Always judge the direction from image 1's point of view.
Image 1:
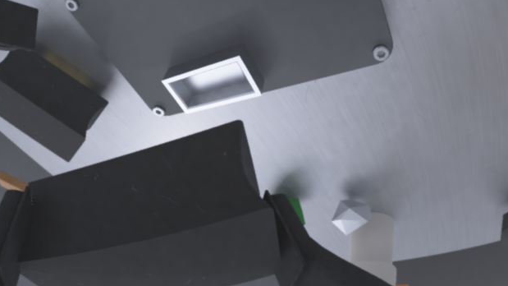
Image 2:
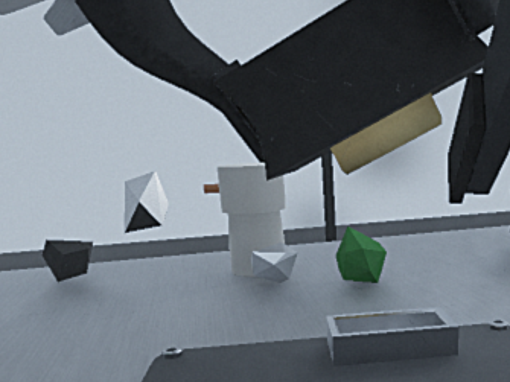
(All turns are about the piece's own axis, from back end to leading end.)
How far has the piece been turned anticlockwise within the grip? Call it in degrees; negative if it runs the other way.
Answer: 25
